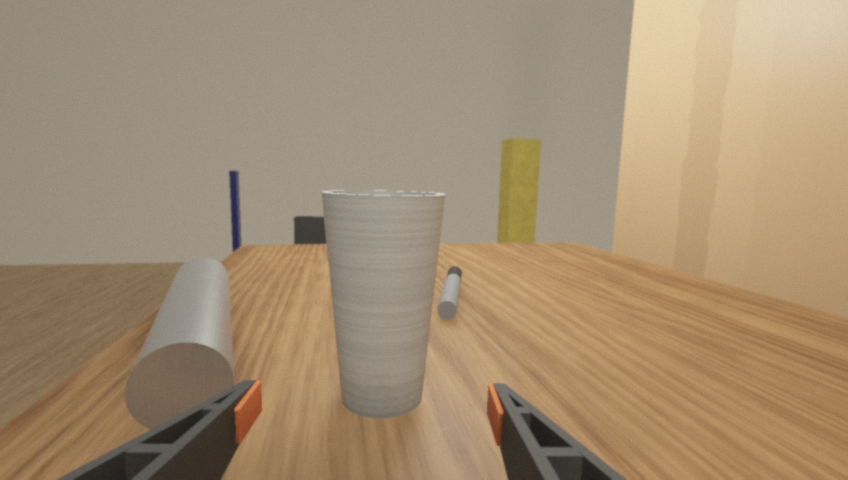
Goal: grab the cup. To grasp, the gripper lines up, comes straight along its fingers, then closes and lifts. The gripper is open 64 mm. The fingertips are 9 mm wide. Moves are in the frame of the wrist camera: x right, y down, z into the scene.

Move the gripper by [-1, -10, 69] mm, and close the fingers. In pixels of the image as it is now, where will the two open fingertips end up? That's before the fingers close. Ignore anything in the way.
[318, 316] and [462, 318]

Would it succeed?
No.

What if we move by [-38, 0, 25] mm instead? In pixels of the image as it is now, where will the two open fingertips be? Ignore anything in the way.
[179, 368] and [366, 370]

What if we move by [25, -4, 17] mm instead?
[359, 362] and [555, 365]

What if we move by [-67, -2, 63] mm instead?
[161, 338] and [311, 340]

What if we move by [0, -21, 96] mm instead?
[333, 284] and [459, 286]

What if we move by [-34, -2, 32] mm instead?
[200, 358] and [380, 361]

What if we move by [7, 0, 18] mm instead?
[304, 375] and [499, 377]
